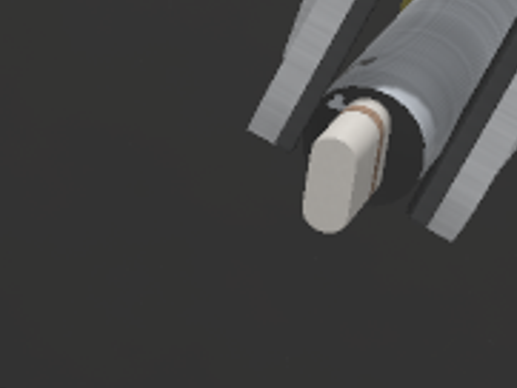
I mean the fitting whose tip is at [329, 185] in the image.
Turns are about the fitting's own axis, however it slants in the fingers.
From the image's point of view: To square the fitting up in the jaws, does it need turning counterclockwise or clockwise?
clockwise

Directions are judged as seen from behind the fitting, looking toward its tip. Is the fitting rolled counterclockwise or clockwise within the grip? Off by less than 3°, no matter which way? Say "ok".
clockwise

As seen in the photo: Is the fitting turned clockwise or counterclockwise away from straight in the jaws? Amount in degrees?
18.7° counterclockwise

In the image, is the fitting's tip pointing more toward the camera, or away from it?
toward

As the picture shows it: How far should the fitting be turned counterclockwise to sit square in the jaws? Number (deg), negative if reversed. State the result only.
-18.7
